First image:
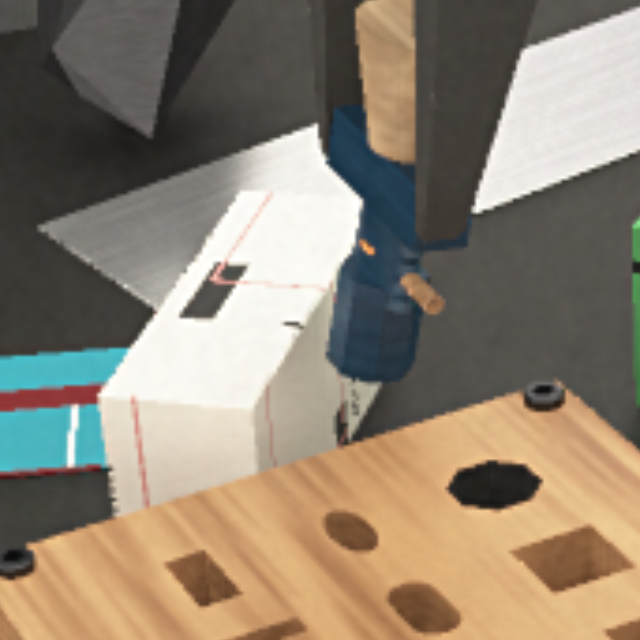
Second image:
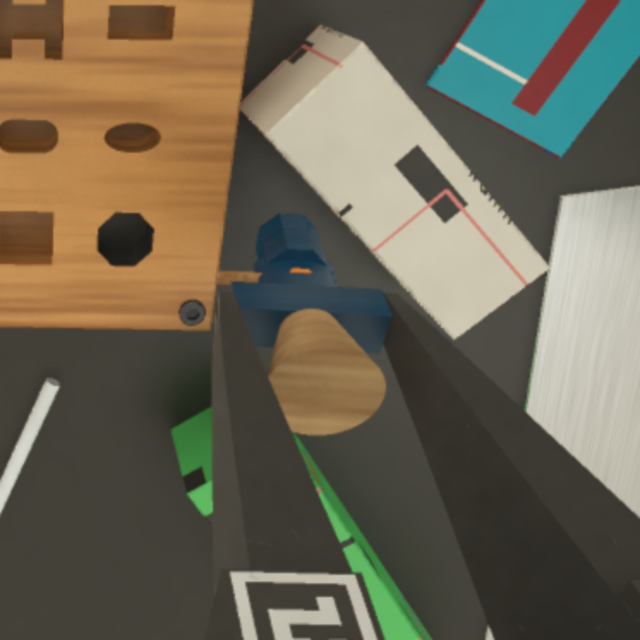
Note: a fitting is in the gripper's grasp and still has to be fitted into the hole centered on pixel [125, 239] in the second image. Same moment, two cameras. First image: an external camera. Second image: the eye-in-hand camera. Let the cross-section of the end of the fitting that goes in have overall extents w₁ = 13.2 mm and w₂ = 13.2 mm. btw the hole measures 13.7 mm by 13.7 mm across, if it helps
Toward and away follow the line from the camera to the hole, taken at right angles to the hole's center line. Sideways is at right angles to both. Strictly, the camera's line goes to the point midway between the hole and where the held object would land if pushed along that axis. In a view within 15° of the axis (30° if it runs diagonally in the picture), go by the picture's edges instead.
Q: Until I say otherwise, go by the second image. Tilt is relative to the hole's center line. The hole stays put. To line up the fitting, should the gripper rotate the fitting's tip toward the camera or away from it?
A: Rotate the tip 7° away from the camera.
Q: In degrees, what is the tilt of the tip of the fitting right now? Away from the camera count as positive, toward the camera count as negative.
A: -7°
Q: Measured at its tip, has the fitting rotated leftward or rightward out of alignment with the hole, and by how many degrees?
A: Rightward, 10°
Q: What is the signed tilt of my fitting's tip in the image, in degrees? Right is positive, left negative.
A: 10°
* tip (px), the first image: (369, 363)
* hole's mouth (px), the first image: (494, 485)
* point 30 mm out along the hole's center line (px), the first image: (484, 311)
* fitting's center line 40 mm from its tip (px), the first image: (406, 137)
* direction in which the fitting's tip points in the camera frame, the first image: [-0.11, 0.82, 0.56]
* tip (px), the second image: (285, 237)
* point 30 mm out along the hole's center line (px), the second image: (136, 285)
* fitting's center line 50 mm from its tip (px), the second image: (316, 365)
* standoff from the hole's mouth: 4.4 mm
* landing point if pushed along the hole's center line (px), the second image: (281, 231)
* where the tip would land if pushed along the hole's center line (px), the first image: (371, 387)
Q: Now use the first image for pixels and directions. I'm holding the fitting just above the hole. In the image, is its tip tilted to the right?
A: No
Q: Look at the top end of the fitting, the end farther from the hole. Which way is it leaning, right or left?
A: Right
